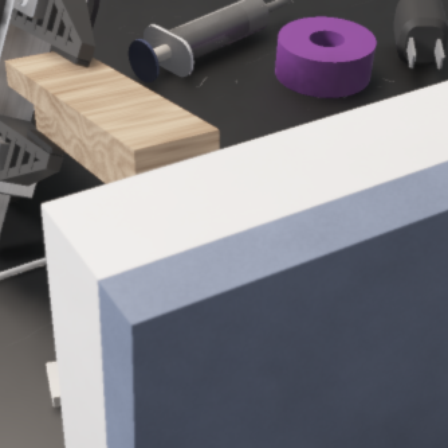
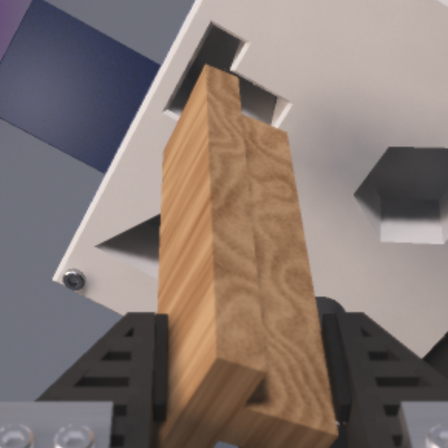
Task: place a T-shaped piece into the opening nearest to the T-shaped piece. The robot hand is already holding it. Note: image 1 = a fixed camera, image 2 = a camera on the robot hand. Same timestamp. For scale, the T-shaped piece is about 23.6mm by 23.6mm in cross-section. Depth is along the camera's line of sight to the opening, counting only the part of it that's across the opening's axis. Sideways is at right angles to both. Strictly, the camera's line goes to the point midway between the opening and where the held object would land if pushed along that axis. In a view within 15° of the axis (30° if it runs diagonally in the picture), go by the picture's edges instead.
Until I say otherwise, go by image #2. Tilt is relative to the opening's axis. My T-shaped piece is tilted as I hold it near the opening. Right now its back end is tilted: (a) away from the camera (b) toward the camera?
a
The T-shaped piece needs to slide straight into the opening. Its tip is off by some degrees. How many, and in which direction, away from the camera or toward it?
2 degrees, toward the camera.
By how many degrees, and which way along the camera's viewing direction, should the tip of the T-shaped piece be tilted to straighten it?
2° away from the camera
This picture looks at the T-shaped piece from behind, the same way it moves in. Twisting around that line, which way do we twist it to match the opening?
Clockwise.
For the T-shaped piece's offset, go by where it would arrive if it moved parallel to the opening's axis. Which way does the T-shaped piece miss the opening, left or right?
right
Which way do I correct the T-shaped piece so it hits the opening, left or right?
left
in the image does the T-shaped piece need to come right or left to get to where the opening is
left
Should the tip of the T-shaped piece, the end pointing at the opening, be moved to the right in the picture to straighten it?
Yes
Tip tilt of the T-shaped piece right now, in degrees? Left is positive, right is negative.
+11°
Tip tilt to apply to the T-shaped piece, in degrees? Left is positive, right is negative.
-11°
